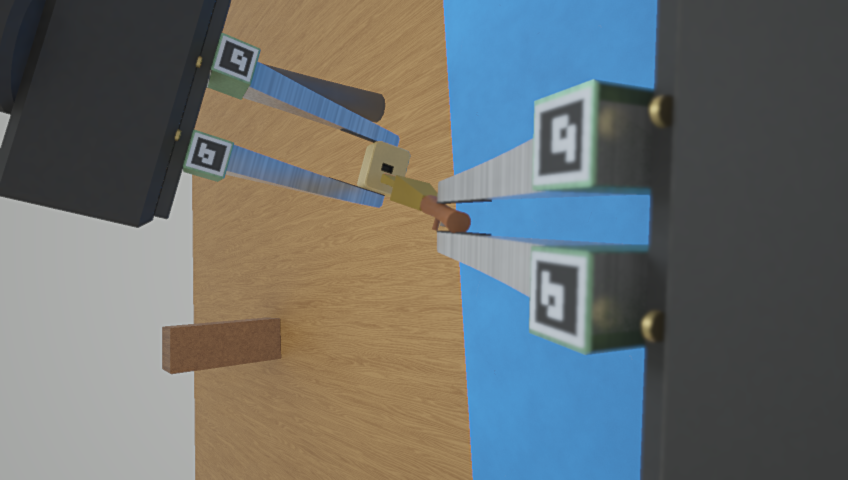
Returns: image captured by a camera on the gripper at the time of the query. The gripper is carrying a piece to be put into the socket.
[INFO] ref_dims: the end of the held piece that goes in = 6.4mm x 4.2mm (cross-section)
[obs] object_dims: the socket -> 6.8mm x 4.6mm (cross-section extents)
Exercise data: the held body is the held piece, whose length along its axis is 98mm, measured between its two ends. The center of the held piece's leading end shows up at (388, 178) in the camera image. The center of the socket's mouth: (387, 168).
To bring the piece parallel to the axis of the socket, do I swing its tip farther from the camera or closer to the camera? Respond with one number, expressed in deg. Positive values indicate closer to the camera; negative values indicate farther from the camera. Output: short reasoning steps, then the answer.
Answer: Tip at (388, 178)
50 mm back along its center line: (416, 196)
If it were straight, that would be at (427, 170)
The difference has a component of 14.3 px closer to the camera
At about 2.17 px/mm, that's 14.3 / 2.17 = 6.6 mm
Its rear end leans asin(6.6 / 50) = 8° that way, so its tip points farther from the camera
Answer: 8

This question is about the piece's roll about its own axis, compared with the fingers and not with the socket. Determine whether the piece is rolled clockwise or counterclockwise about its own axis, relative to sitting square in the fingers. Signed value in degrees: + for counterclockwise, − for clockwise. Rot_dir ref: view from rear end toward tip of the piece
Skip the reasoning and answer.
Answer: -11

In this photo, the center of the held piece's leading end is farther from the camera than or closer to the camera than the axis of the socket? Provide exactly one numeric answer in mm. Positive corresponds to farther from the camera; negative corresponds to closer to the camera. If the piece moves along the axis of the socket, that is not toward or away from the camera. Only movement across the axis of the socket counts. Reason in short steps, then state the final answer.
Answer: Tip at (388, 178), socket at (387, 168)
Gap along the axis ≈ 7.2 mm
Pushed straight in, it lands at (384, 179)
Its miss has a component of 5.6 px closer to the camera
Scale that way ≈ 1.77 px/mm
Offset = 5.6 / 1.77 = 3.2 mm
Answer: -3.2

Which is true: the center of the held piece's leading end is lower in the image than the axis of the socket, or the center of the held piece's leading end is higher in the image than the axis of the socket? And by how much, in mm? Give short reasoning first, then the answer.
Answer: Tip at (388, 178), socket at (387, 168)
Gap along the axis ≈ 7.2 mm
Pushed straight in, it lands at (384, 179)
Its miss has a component of 9.6 px down in the image
Scale that way ≈ 1.9 px/mm
Offset = 9.6 / 1.9 = 5.1 mm
Answer: Lower, 5.1 mm

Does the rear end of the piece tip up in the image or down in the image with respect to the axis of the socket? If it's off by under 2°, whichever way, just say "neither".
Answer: Down

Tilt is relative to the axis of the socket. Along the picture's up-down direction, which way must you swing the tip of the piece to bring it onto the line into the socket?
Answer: Downward
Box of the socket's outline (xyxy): [380, 162, 394, 174]
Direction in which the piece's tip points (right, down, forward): [-0.31, -0.27, 0.91]
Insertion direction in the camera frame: [-0.40, -0.06, 0.92]
